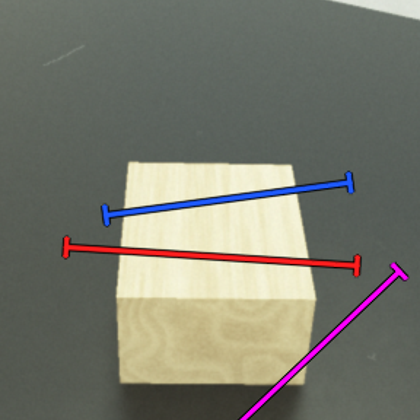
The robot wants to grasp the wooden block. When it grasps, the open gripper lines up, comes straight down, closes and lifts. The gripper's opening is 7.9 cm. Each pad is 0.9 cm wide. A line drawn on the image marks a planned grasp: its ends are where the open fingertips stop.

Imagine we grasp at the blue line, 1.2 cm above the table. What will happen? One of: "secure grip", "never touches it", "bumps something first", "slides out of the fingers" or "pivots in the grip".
slides out of the fingers
